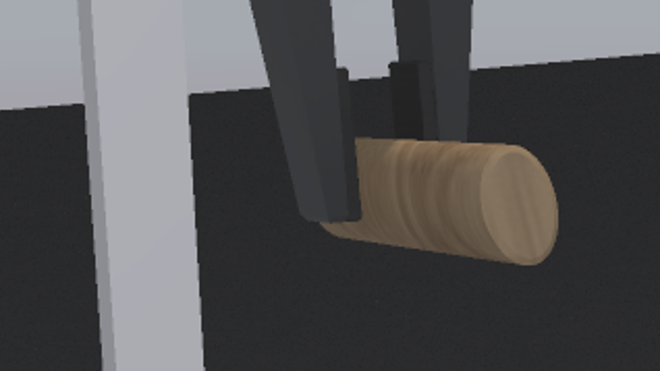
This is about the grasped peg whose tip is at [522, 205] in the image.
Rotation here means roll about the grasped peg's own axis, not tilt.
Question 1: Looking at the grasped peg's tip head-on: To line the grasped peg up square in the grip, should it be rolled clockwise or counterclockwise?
Clockwise
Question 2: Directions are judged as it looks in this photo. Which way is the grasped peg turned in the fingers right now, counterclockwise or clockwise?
Counterclockwise
